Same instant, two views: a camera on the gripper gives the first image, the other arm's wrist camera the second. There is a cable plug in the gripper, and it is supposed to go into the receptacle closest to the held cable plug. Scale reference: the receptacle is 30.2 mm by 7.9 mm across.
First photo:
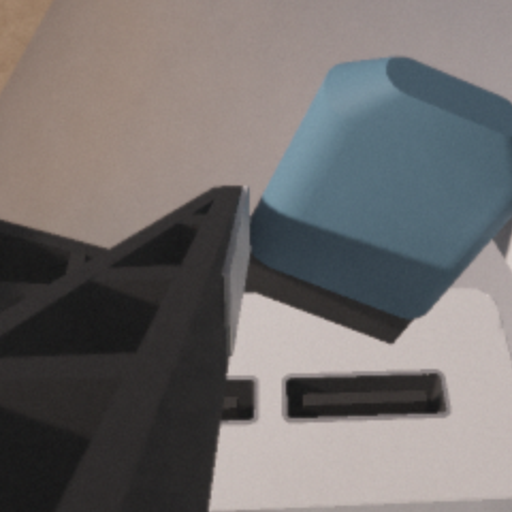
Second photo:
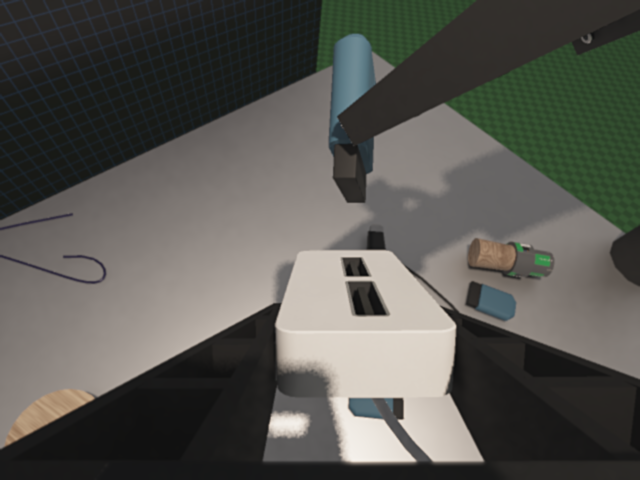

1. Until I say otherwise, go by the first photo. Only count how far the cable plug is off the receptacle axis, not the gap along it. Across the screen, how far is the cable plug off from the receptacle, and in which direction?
10.6 mm to the left
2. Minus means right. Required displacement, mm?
-10.6 mm
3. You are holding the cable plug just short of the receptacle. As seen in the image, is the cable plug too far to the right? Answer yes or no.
No
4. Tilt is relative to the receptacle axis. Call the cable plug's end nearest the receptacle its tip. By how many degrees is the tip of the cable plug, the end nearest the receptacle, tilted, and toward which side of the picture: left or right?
19° to the left
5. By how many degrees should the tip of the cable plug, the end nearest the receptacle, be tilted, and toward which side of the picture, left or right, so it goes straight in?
19° to the right
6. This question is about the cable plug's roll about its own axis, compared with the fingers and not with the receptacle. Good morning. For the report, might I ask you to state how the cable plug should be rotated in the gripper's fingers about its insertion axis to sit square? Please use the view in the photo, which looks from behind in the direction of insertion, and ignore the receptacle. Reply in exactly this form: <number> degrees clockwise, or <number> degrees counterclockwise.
12 degrees counterclockwise
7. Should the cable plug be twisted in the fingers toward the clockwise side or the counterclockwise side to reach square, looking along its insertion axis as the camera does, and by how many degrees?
the counterclockwise side, 12 degrees
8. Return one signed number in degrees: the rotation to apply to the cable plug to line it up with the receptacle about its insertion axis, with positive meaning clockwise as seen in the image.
-13
